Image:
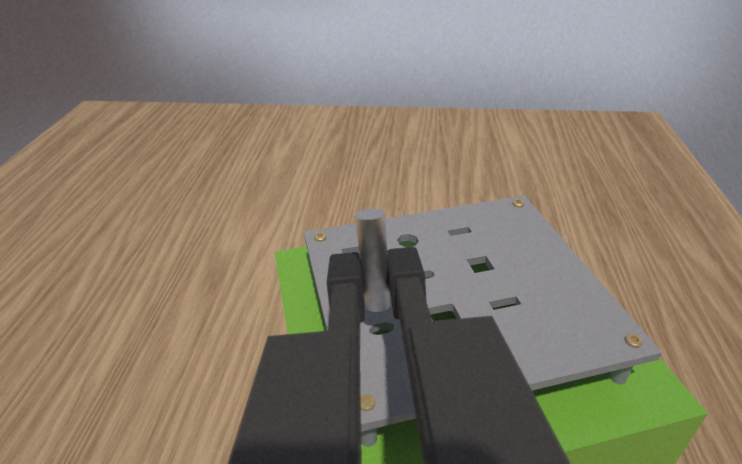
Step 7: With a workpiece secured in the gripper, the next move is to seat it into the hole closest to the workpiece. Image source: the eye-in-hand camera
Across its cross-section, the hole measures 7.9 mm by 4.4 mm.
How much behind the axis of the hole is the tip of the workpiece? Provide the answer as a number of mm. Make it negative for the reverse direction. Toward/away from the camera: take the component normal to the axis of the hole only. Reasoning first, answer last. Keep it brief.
Tip at [378, 306], hole at [381, 328]
Gap along the axis ≈ 11.9 mm
Pushed straight in, it lands at [378, 334]
Its miss has a component of 5.6 px toward the viewer
Scale that way ≈ 2.52 px/mm
Offset = 5.6 / 2.52 = 2.2 mm
Answer: -2.2
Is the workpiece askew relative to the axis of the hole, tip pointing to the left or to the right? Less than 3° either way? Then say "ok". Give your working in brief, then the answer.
Tip at [378, 306]
30 mm back along its center line: [371, 233]
If it were straight, that would be at [376, 222]
The difference has a component of 5.0 px to the left
At about 4.01 px/mm, that's 5.0 / 4.01 = 1.2 mm
Its top leans asin(1.2 / 30) = 2° that way, so its tip points to the right
Answer: ok
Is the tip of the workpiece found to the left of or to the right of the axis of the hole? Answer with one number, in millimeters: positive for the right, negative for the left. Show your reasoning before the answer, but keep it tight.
Tip at [378, 306], hole at [381, 328]
Gap along the axis ≈ 11.9 mm
Pushed straight in, it lands at [378, 334]
Its miss has a component of 3.3 px to the left
Scale that way ≈ 3.3 px/mm
Offset = 3.3 / 3.3 = 1.0 mm
Answer: -1.0
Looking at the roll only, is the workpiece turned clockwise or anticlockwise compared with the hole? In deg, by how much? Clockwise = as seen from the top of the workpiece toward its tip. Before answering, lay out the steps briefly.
Across its tip, its midline runs from [365, 307] to [390, 305]
Matched to the hole, that would run from [366, 309] to [389, 303]
So it's rolled about 11° clockwise
Answer: 11° clockwise
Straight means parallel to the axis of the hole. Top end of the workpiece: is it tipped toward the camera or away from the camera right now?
toward
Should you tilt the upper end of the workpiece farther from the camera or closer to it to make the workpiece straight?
farther
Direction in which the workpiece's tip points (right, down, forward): [0.06, 0.70, 0.71]
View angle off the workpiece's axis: 37°
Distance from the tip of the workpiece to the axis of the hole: 2.4 mm
